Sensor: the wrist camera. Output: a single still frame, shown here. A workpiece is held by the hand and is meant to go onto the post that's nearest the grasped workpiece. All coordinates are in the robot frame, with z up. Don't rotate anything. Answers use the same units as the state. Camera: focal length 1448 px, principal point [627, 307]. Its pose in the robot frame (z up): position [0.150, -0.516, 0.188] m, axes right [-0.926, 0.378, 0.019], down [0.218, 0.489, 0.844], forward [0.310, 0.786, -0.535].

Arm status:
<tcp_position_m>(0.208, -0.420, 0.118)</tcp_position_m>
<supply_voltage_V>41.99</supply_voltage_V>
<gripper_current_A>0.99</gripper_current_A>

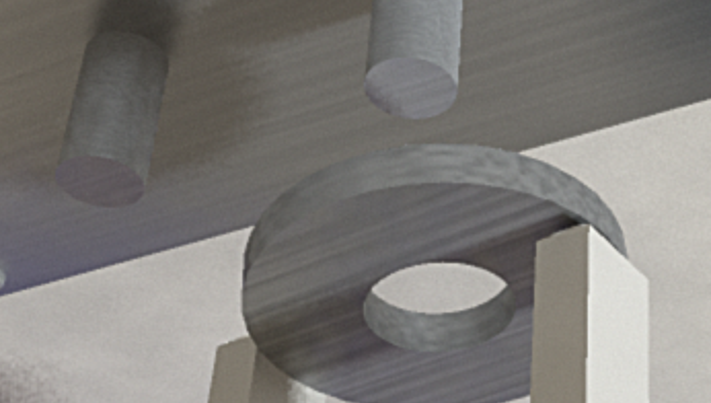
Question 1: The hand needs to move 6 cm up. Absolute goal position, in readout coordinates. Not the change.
(0.208, -0.420, 0.178)

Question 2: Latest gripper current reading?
0.99 A
